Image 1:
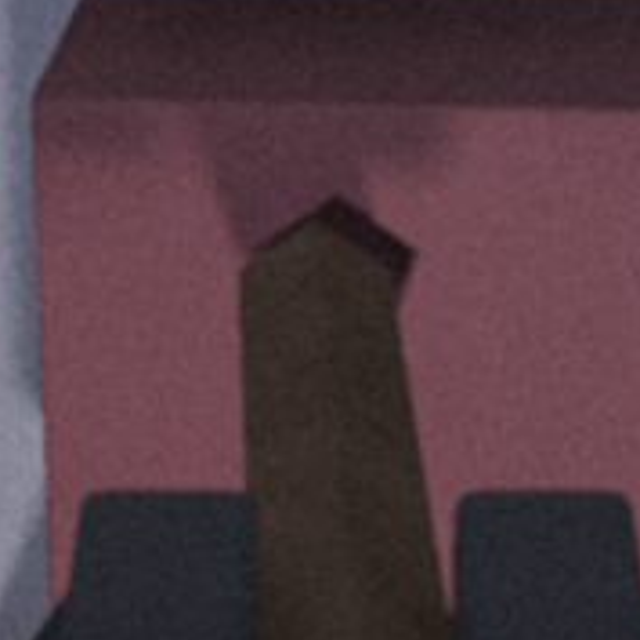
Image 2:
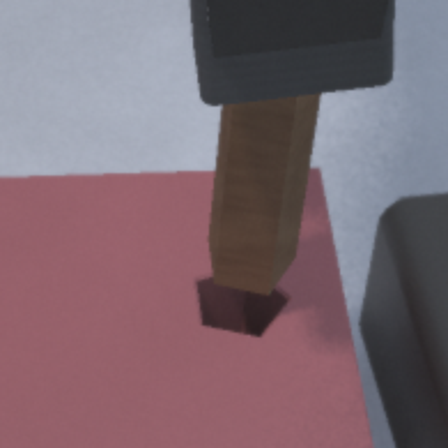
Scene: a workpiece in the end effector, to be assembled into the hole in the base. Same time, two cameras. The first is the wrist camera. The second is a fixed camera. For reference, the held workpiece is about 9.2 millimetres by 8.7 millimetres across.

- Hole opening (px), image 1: x=336, y=275
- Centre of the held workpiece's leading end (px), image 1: x=313, y=293
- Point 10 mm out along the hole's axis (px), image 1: x=329, y=339
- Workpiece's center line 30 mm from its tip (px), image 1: x=337, y=533
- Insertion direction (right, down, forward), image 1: [0.04, -0.35, 0.94]
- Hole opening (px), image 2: x=239, y=299
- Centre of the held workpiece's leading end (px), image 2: x=248, y=259
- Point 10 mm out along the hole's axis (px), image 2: x=247, y=233
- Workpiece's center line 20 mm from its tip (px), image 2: x=265, y=131
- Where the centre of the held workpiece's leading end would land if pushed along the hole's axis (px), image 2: x=245, y=290
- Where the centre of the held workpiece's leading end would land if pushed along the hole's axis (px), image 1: x=317, y=264
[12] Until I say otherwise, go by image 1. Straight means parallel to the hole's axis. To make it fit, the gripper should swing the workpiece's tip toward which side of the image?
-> Right
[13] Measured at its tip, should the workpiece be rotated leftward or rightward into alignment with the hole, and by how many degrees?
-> Rightward, 5°
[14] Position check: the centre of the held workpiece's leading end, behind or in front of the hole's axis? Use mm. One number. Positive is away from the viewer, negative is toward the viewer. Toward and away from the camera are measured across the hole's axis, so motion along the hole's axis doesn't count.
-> -0.6
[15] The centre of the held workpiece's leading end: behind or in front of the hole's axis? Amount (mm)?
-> In front, 0.6 mm
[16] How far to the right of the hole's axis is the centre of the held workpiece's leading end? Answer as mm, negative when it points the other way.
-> -1.3
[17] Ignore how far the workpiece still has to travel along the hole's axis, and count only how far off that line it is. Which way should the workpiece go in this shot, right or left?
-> It should go right.
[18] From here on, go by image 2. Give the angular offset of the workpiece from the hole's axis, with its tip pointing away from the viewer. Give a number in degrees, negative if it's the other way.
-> 5
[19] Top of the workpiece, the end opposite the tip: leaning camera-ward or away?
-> Camera-ward
